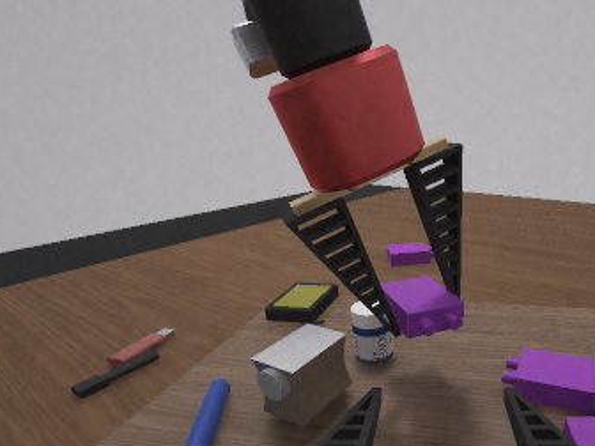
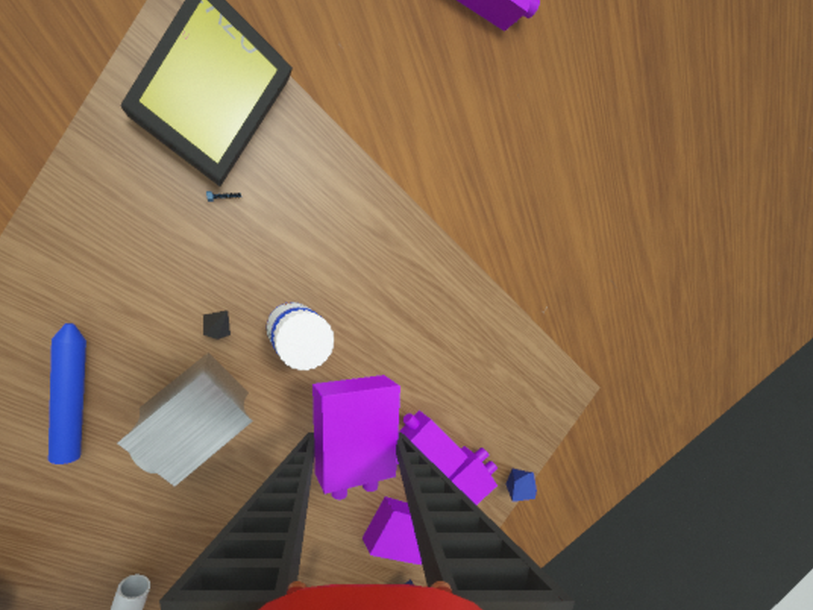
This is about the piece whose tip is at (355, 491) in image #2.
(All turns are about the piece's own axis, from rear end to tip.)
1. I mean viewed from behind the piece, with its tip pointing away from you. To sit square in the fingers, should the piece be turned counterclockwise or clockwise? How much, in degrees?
20 degrees clockwise

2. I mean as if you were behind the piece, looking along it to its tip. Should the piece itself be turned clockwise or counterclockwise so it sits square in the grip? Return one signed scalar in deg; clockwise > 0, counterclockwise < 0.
20

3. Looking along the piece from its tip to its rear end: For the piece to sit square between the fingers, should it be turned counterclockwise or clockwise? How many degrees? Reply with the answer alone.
20 degrees counterclockwise

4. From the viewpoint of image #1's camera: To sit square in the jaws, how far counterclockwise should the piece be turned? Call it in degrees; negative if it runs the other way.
20
